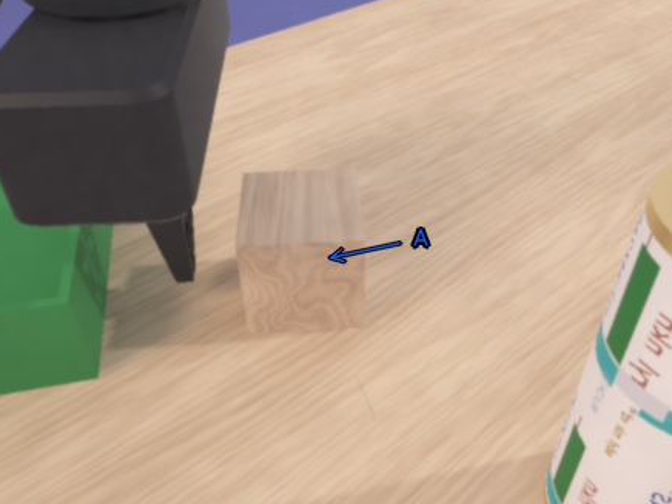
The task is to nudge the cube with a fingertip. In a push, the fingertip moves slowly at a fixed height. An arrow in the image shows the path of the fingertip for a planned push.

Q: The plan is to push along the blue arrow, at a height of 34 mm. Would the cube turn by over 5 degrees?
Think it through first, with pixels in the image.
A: The push goes from (399, 243) to (330, 257).
In the image, it goes mostly left.
The center of mass is at (303, 249). Projected to the push's height, it's at (302, 238).
The push's line passes below the center of mass.
Pushing left, below the center of mass, turns it clockwise.
Answer: Yes
